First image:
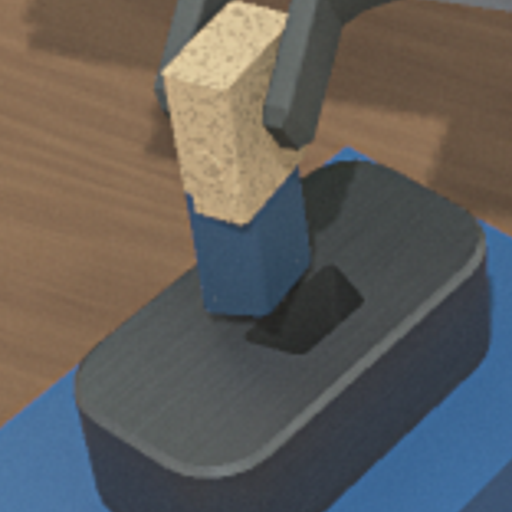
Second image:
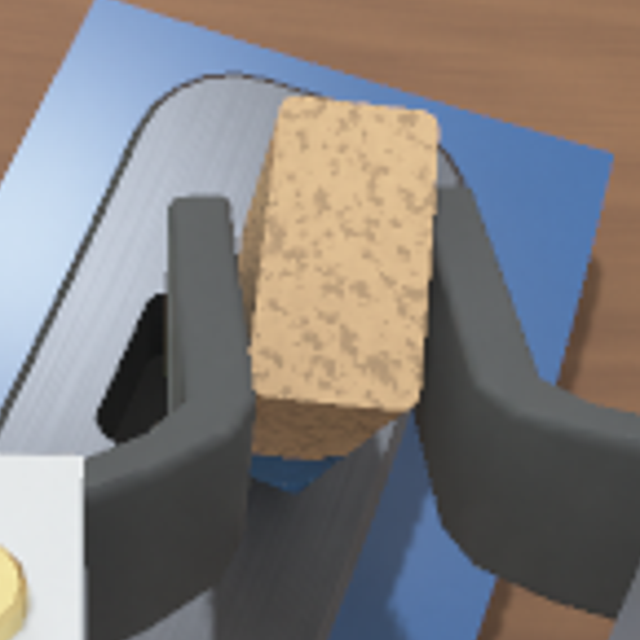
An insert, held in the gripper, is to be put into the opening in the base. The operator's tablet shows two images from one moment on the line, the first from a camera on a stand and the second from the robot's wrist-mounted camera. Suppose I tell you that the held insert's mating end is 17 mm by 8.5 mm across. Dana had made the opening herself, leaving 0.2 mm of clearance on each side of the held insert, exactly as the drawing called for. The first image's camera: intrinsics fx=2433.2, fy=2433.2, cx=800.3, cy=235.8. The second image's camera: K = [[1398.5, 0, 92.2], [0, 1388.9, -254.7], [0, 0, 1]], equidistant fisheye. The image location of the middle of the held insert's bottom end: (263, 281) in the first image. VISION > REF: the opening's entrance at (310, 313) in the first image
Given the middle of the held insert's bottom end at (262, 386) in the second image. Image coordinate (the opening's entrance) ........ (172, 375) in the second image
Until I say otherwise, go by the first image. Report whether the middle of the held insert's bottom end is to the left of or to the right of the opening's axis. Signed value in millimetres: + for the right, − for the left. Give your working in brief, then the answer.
Tip at (263, 281), opening at (310, 313)
Gap along the axis ≈ 2.4 mm
Pushed straight in, it lands at (264, 294)
Its miss has a component of 42.3 px to the left
Scale that way ≈ 7.6 px/mm
Offset = 42.3 / 7.6 = 5.6 mm
Answer: -5.6
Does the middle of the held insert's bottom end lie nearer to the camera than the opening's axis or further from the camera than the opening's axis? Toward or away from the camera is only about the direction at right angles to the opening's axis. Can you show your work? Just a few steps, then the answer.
The first image: tip at (263, 281), opening at (310, 313)
The second image: tip at (262, 386), opening at (172, 375)
Let g be the gap along the axis, d the offset away from the first image's camera, and s the offset to the right in the first image
s ≈ -5.6 mm
In the first image it looks 5.1 mm out along the axis: 0.68 g + 0.73 d + 0.01 s = 5.1
In the second image it looks -0.7 mm out along the axis: 0.29 g - 0.84 d - 0.45 s = -0.7
Solving: g = 2.5 mm, d = 4.7 mm
Answer: further
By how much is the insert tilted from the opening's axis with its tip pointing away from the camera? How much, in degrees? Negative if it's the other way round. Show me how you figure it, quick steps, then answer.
Tip at (263, 281)
30 mm back along its center line: (237, 102)
If it were straight, that would be at (239, 118)
The difference has a component of 16.5 px further from the camera
At about 5.38 px/mm, that's 16.5 / 5.38 = 3.1 mm
Its top leans asin(3.1 / 30) = 6° that way, so its tip points nearer to the camera
Answer: -6
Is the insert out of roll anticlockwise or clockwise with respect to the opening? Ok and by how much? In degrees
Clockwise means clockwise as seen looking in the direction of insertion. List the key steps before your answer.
Across its tip, its midline runs from (236, 274) to (289, 289)
Matched to the opening, that would run from (240, 270) to (285, 293)
So it's rolled about 14° anticlockwise
Answer: anticlockwise, 14°
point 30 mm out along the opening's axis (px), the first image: (289, 152)
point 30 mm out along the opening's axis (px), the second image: (177, 240)
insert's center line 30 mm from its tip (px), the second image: (322, 291)
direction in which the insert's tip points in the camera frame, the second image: [-0.01, 0.61, 0.79]
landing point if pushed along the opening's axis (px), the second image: (260, 394)
